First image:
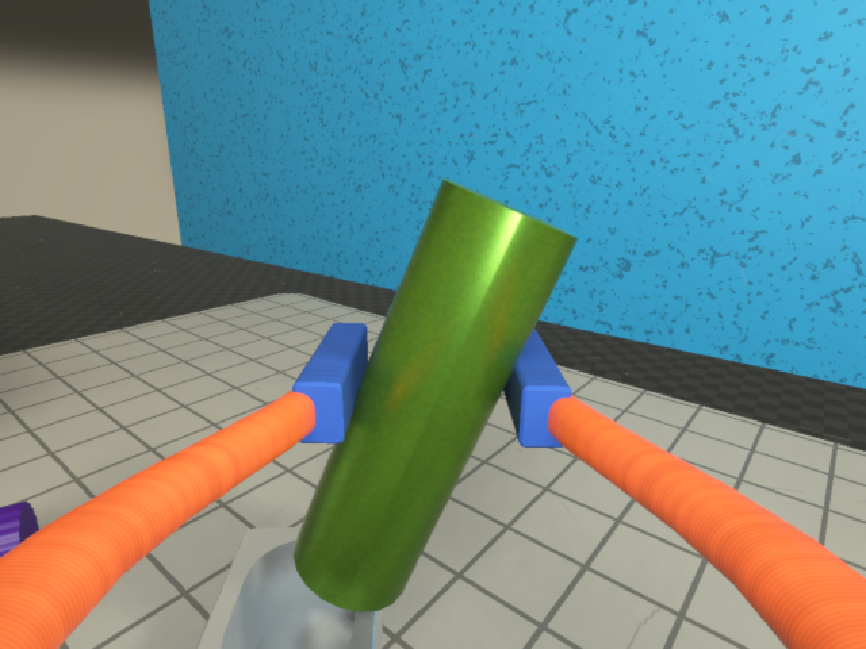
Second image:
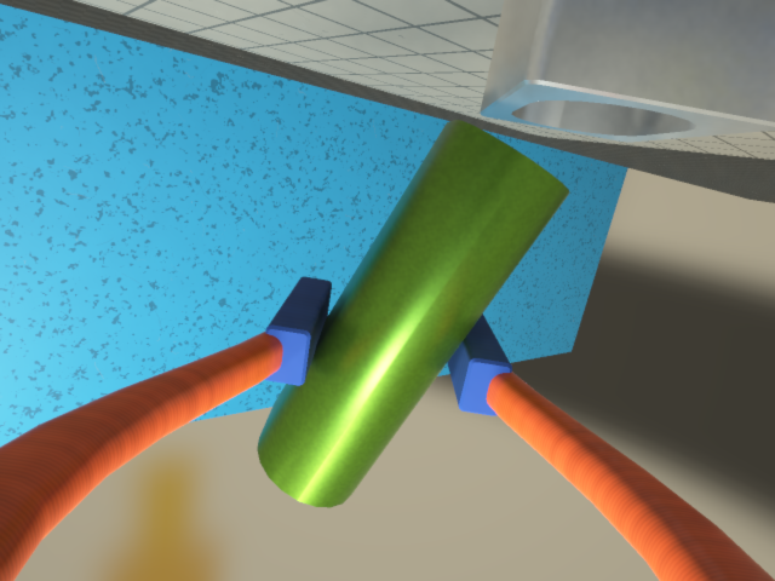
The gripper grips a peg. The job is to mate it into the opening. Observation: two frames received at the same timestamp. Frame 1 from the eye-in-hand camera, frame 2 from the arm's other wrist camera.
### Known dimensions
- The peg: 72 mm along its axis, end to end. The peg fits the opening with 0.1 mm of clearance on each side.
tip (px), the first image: (356, 538)
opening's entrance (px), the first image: (295, 603)
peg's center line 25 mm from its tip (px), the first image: (401, 437)
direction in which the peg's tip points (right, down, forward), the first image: [-0.39, 0.88, 0.27]
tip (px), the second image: (502, 155)
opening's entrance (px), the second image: (591, 120)
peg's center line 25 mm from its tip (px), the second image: (427, 269)
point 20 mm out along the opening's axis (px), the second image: (556, 243)
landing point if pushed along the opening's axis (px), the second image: (512, 113)
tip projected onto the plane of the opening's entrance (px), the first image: (357, 567)
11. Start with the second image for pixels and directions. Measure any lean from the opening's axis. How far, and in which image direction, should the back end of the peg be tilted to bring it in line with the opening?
21° to the right
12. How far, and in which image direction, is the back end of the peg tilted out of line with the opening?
21° to the left
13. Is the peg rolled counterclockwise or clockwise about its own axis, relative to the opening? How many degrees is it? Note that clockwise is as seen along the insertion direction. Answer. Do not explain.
clockwise, 4°
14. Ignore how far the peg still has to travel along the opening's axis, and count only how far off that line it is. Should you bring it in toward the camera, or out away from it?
In toward the camera
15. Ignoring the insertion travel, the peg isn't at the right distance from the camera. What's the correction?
Bring it closer to the camera.
